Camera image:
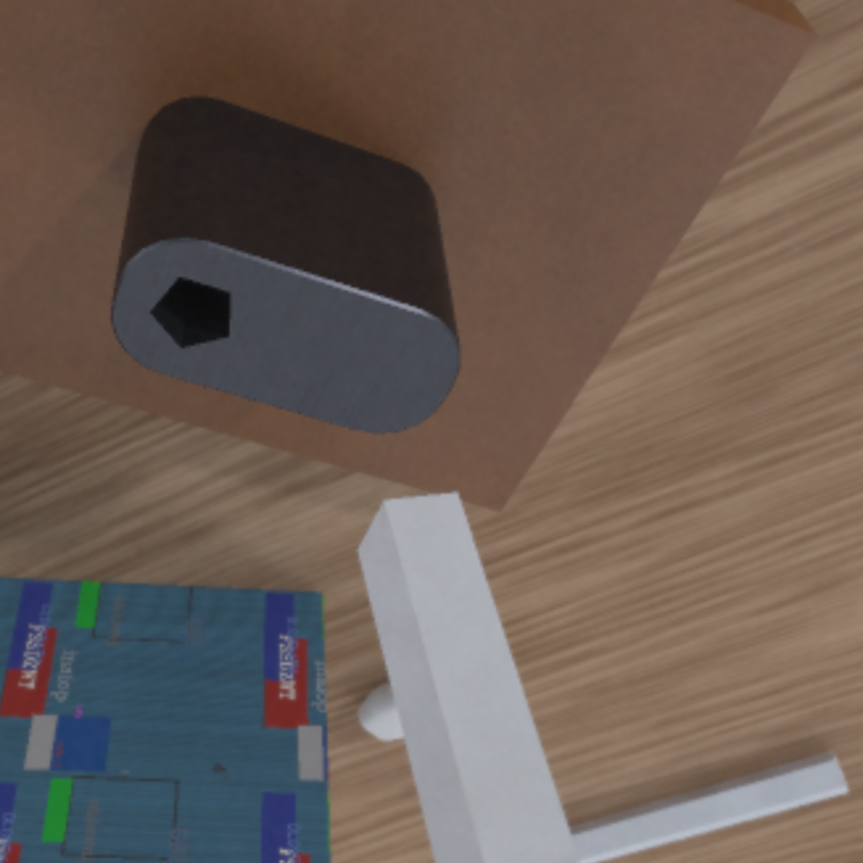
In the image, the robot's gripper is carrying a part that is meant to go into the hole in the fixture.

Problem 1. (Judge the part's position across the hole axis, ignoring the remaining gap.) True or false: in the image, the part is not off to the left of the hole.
True
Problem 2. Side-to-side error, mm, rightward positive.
24.7 mm
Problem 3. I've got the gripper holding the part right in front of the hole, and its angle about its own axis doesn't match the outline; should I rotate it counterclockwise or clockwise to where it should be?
Rotate it 20° clockwise.
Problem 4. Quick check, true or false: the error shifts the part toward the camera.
True
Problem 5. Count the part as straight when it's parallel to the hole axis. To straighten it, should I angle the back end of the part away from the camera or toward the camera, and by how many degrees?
Toward the camera, 4 degrees
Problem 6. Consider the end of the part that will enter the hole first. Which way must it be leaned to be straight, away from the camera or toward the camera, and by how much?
Away from the camera, 4°
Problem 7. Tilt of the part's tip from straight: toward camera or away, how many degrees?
Toward, 4°
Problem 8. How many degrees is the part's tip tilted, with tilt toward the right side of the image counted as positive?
-8°
